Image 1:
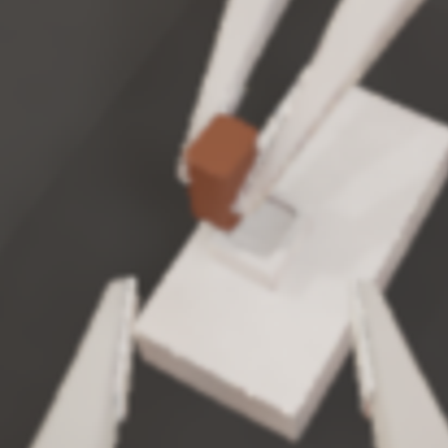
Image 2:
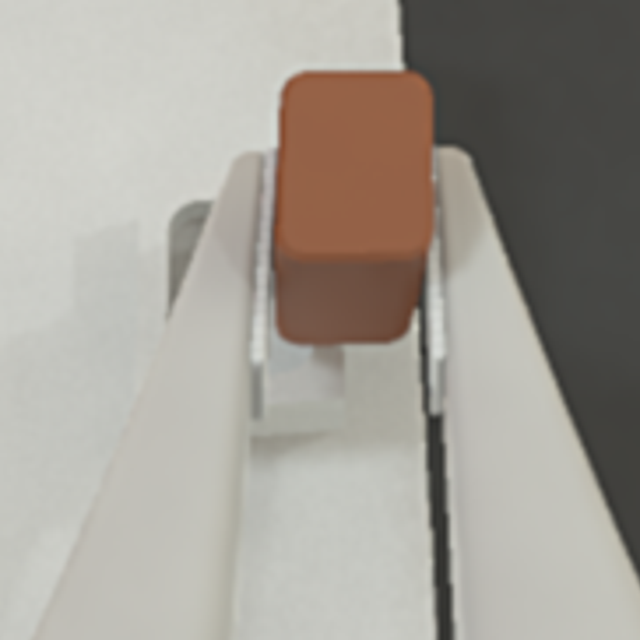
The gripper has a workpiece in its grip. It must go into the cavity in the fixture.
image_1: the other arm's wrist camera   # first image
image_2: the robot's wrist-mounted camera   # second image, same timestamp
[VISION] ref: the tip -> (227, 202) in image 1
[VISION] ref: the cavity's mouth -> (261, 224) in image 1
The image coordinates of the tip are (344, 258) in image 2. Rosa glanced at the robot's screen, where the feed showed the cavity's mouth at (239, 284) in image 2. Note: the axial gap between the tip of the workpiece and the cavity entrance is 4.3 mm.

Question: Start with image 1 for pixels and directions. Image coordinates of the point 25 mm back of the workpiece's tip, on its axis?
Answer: (222, 151)
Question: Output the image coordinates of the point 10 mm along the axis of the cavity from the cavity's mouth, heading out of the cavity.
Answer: (260, 207)
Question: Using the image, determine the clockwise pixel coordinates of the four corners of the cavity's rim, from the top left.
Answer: (255, 188), (301, 210), (268, 262), (222, 239)
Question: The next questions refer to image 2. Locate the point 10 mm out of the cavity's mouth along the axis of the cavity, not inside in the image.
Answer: (237, 249)
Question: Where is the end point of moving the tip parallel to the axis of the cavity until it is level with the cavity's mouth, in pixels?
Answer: (343, 273)
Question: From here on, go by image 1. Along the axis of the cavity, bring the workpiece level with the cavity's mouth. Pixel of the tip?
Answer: (228, 209)
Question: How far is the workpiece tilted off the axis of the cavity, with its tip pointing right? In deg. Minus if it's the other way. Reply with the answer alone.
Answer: -1
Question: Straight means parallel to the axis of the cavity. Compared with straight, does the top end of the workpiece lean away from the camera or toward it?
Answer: away
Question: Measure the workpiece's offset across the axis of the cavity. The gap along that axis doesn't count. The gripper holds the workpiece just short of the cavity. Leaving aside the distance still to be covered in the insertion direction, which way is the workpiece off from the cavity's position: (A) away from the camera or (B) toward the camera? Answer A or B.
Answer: A
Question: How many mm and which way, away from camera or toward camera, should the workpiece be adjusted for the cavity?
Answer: 6 mm toward the camera.
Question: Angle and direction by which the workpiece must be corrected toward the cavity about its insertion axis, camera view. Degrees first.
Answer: 3° counterclockwise
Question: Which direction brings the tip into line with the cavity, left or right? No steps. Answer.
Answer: Right
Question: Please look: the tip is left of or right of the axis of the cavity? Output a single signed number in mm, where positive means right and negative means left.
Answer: -9
